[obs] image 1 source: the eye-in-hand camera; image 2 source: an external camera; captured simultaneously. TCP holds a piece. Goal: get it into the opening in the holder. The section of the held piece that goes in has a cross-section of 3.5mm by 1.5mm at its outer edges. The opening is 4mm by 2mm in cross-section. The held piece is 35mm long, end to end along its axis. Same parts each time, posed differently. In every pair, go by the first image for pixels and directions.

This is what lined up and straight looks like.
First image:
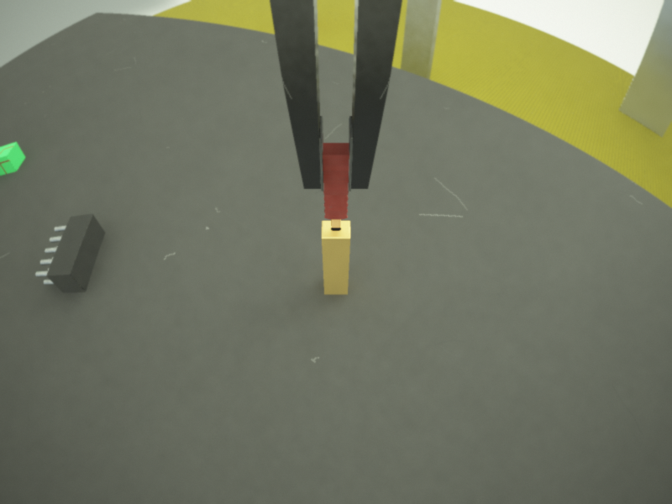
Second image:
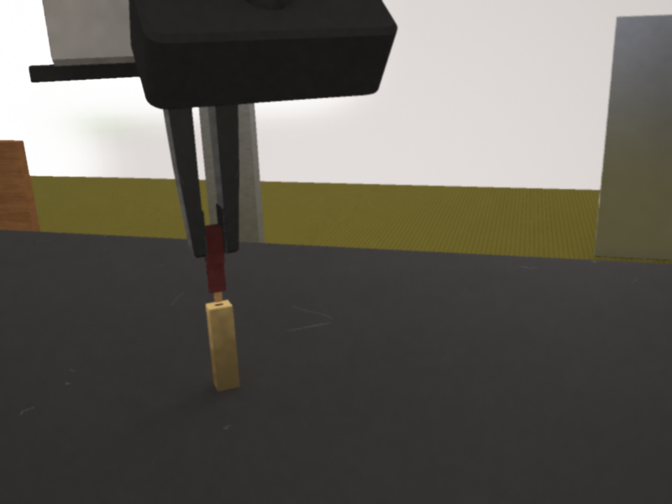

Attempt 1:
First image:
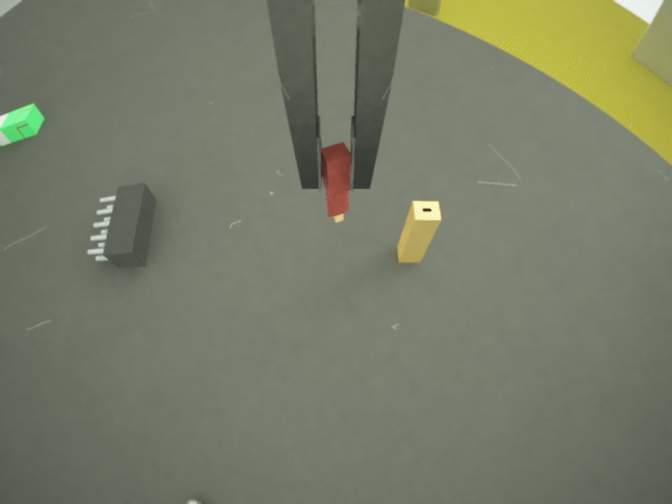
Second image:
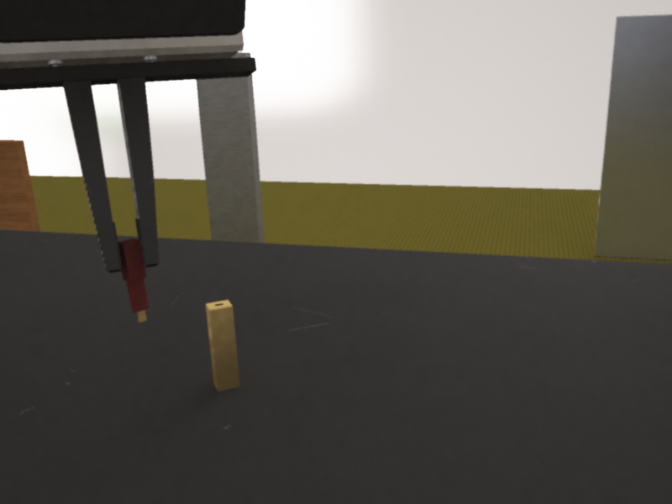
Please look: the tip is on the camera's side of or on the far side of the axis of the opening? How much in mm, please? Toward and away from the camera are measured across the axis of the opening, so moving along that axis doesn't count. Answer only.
camera's side, 13.5 mm
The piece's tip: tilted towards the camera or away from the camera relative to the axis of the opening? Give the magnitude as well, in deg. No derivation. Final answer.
towards, 4°
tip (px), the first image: (338, 220)
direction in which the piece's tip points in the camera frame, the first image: [0.04, 0.50, 0.87]

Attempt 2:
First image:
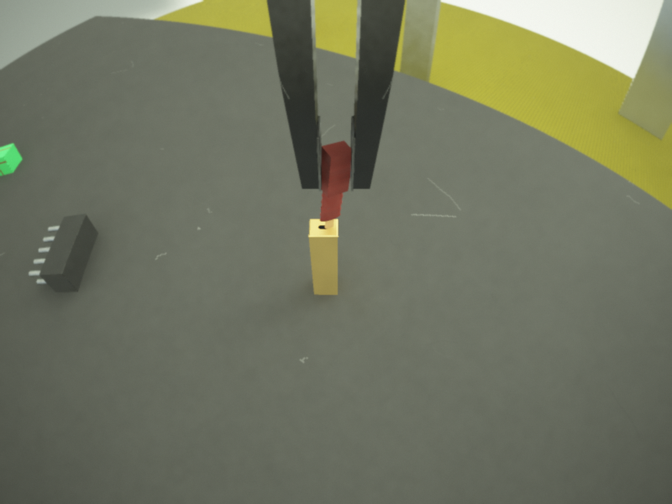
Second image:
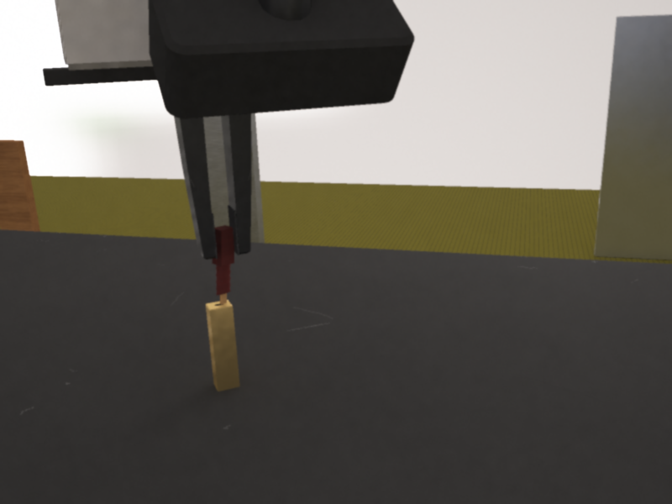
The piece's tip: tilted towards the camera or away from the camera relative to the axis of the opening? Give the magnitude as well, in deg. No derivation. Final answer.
0°
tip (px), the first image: (329, 226)
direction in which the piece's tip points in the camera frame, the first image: [-0.09, 0.60, 0.79]
